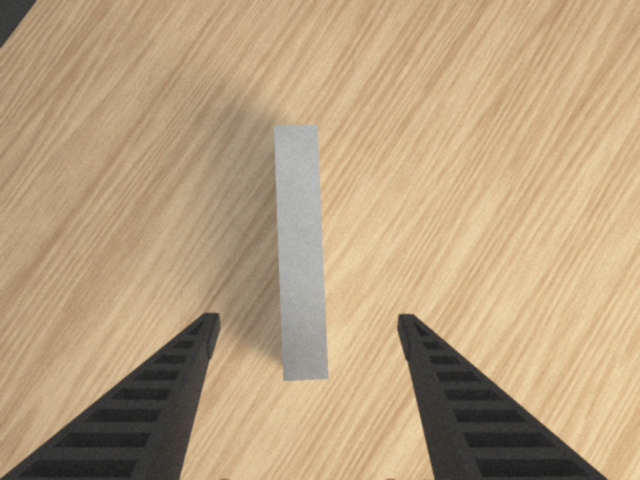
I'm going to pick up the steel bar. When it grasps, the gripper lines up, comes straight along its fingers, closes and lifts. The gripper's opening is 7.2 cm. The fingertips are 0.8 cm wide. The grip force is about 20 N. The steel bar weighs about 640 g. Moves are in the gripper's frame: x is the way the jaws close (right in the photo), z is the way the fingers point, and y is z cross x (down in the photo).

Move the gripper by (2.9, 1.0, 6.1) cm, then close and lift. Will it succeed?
No
